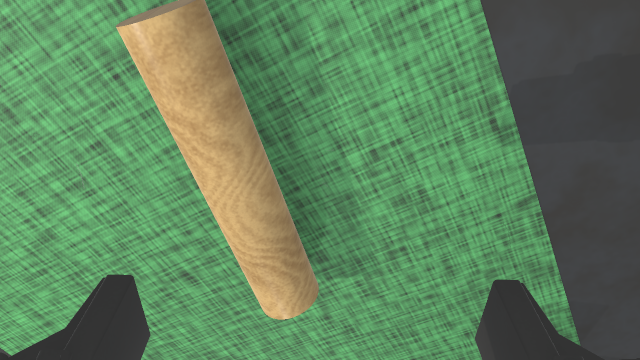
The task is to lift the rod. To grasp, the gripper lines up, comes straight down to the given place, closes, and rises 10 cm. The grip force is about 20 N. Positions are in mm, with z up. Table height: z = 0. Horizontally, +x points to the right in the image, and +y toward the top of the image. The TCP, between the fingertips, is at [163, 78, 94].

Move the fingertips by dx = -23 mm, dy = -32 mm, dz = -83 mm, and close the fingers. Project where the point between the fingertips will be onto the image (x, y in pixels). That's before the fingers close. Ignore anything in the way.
[268, 217]

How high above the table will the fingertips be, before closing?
11 mm

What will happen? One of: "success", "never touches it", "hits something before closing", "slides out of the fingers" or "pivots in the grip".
success
